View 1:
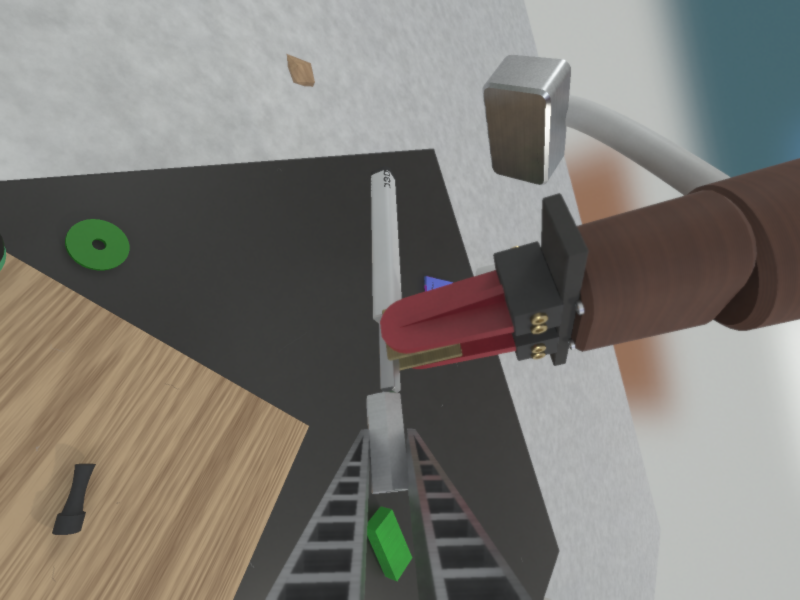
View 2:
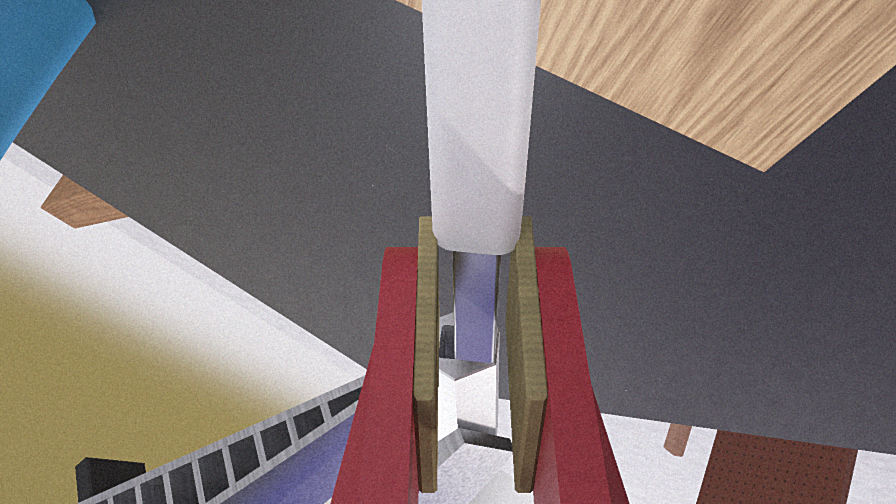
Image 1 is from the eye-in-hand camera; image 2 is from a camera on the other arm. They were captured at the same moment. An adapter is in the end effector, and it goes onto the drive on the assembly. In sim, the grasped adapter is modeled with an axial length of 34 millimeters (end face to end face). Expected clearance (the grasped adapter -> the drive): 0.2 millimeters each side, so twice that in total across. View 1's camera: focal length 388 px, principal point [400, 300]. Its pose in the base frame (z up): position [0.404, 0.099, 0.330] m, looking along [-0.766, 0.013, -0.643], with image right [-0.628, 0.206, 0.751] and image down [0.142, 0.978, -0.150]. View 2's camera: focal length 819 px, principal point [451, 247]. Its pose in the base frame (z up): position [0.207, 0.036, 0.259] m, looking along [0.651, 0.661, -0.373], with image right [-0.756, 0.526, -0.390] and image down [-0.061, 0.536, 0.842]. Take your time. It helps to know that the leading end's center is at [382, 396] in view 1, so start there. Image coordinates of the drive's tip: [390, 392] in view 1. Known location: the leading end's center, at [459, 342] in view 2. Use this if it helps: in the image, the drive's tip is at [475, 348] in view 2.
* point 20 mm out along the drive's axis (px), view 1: [392, 444]
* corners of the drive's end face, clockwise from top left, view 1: [382, 392], [393, 389], [399, 393], [387, 395]
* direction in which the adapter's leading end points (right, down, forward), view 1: [-0.10, -0.87, 0.48]
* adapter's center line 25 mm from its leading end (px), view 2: [463, 416]
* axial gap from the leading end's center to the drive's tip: 2 mm
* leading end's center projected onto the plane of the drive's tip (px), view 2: [459, 335]
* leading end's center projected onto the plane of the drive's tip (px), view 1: [382, 391]
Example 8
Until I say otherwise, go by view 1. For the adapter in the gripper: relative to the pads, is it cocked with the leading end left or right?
left
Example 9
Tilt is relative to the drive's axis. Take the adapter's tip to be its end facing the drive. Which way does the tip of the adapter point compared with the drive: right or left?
Left
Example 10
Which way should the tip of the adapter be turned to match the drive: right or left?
Right
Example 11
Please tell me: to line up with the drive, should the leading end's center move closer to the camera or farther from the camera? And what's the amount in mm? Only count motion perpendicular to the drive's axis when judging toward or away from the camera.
farther, 2 mm
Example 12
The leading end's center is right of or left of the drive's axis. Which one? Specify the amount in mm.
left, 3 mm
